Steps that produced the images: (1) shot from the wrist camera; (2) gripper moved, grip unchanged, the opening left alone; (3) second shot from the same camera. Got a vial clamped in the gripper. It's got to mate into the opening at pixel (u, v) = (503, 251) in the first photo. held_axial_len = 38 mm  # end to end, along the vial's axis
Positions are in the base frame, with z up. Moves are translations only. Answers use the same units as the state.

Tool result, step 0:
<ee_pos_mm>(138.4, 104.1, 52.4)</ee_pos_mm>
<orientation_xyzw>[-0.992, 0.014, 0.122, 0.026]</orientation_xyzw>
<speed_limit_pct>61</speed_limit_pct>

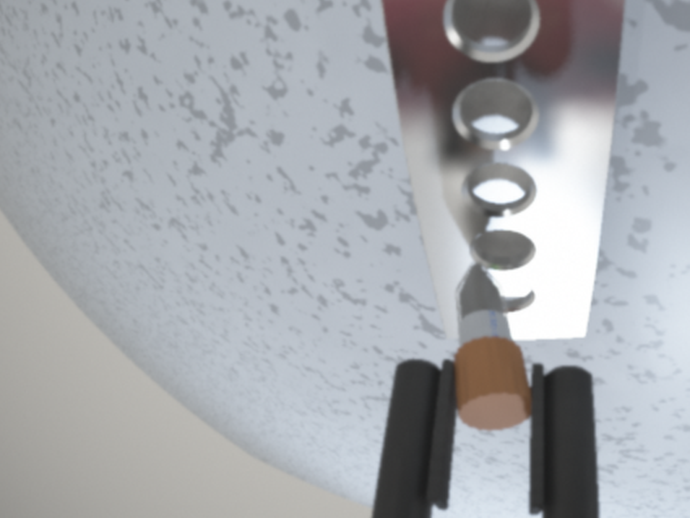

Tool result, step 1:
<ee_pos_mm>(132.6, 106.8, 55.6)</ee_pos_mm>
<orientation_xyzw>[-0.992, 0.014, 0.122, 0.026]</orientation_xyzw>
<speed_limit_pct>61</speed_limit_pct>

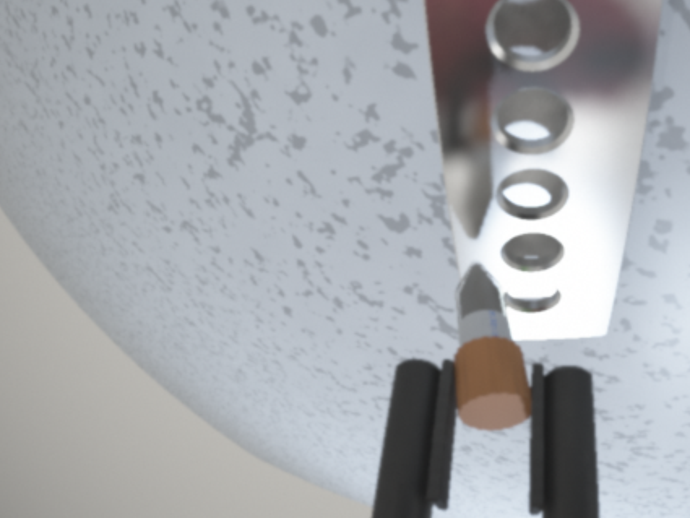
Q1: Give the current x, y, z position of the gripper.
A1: (132.6, 106.8, 55.6)
